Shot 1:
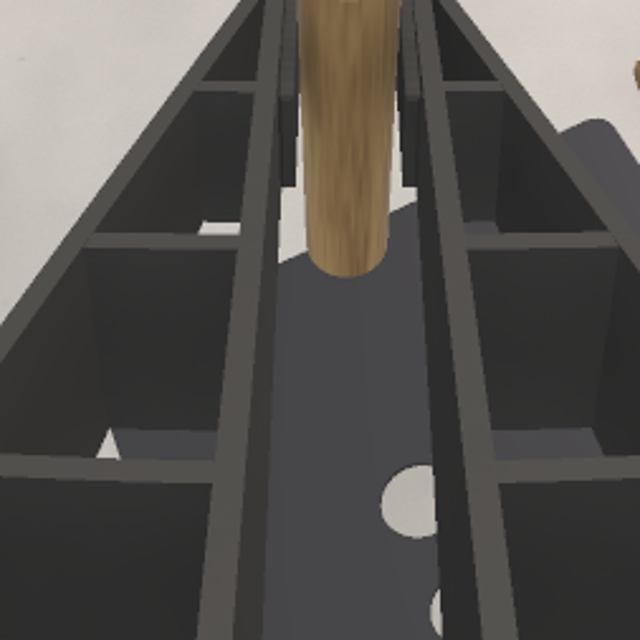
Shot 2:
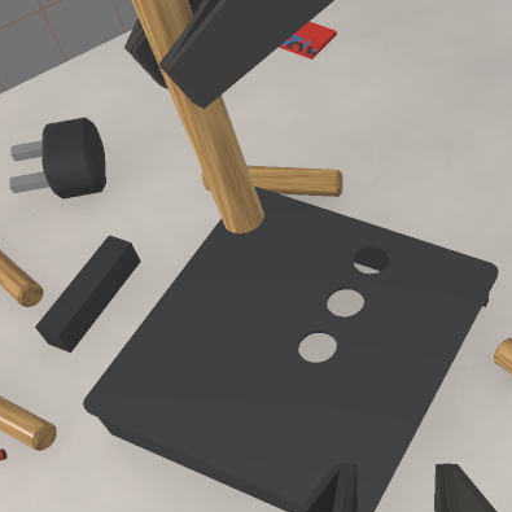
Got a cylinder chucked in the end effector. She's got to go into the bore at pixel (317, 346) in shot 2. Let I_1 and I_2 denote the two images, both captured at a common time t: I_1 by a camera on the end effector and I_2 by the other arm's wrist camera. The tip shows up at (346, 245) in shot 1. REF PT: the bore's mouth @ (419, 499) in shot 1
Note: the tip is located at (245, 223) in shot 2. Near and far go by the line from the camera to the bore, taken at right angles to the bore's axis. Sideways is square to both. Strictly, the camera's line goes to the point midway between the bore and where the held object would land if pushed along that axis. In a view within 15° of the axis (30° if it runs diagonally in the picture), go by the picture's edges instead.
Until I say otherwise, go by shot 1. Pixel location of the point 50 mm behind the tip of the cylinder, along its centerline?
(348, 38)
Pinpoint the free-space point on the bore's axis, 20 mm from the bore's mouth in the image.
(400, 460)
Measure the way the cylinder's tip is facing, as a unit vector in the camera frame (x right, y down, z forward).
[0.00, 0.64, 0.77]
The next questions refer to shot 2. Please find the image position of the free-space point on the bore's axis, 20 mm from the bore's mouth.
(309, 313)
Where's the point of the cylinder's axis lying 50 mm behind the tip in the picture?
(177, 45)
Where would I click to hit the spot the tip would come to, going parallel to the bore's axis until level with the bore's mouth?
(288, 364)
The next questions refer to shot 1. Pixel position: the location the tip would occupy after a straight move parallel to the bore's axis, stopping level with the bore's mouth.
(424, 434)
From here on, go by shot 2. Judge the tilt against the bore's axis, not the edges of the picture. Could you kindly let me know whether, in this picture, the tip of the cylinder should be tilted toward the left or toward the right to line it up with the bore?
The tip should be tilted toward the left.
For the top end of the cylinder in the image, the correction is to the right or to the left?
right
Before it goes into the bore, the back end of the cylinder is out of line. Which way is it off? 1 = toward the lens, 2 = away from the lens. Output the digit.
2
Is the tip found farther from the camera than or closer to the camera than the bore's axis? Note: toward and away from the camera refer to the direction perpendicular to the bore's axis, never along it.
Closer
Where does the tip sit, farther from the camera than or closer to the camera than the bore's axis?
Closer
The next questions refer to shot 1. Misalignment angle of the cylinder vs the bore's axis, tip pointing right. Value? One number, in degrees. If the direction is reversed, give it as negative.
-10.8
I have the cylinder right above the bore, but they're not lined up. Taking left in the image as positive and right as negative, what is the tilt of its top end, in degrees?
-10.8°
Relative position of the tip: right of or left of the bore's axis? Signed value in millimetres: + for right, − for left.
5.8
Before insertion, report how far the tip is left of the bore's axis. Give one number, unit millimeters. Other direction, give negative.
-5.8
